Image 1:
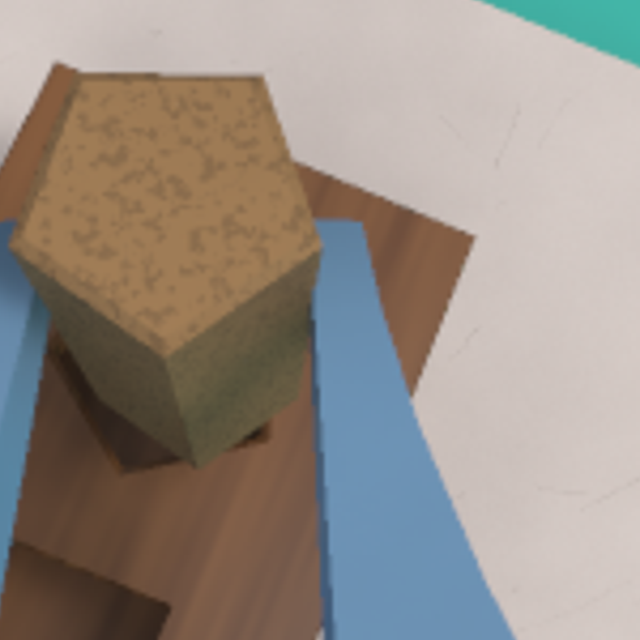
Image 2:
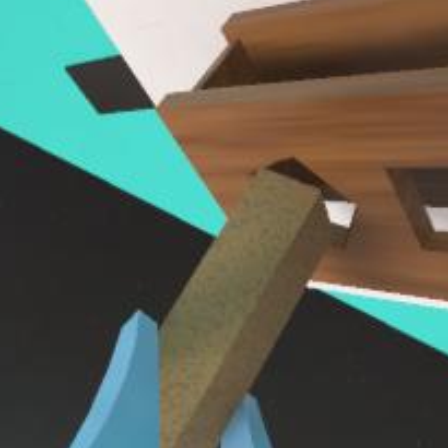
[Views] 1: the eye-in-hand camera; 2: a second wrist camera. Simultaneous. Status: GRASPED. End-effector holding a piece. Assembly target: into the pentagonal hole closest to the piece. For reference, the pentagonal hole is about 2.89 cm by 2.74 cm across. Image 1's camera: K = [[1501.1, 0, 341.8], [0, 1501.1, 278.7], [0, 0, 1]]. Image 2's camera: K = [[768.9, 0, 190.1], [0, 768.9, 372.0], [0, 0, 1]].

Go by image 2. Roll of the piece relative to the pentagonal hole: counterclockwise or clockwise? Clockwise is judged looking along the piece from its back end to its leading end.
counterclockwise

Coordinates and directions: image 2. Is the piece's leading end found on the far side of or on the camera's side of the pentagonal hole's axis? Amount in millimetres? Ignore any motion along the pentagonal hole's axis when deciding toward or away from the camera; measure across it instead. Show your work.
Image 2: leading end at (290, 203), pentagonal hole at (303, 204)
Image 1: leading end at (199, 368), pentagonal hole at (172, 358)
Let g be the gap along the axis, d the offset away from image 2's camera, and s the offset to the right in image 2
s ≈ -2.6 mm
In image 2 it looks 1.4 mm out along the axis: 0.85 g + 0.52 d = 1.4
In image 1 it looks -1.2 mm out along the axis: 0.25 g + 0.92 d - 0.3 s = -1.2
Solving: g = 3.6 mm, d = -3.1 mm
Final answer: 3.1 mm to the camera's side

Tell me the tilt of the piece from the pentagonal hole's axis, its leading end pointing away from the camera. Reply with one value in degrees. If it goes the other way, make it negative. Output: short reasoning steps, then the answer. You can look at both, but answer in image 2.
Leading end at (290, 203)
50 mm back along its center line: (189, 375)
If it were straight, that would be at (174, 368)
The difference has a component of 2.2 px towards the camera
At about 1.29 px/mm, that's 2.2 / 1.29 = 1.7 mm
Its back end leans asin(1.7 / 50) = 2° that way, so its leading end points away from the camera
Final answer: 2

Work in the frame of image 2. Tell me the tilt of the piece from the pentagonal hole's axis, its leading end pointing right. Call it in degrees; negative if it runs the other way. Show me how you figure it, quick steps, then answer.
Leading end at (290, 203)
50 mm back along its center line: (189, 375)
If it were straight, that would be at (174, 368)
The difference has a component of 16.2 px right
At about 4.59 px/mm, that's 16.2 / 4.59 = 3.5 mm
Its back end leans asin(3.5 / 50) = 4° that way, so its leading end points left
Final answer: -4
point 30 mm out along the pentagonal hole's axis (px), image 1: (173, 290)
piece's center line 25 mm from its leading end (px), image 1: (191, 325)
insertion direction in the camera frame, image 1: [-0.11, 0.30, 0.95]
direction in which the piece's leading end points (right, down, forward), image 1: [-0.06, 0.25, 0.97]
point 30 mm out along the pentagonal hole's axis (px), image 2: (237, 298)
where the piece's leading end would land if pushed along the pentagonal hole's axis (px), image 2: (298, 192)
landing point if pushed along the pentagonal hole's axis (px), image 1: (199, 375)

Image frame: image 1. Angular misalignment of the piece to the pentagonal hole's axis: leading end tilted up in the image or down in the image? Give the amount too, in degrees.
3° up

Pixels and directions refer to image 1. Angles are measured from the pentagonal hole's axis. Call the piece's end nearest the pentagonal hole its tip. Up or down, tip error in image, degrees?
Up 3°
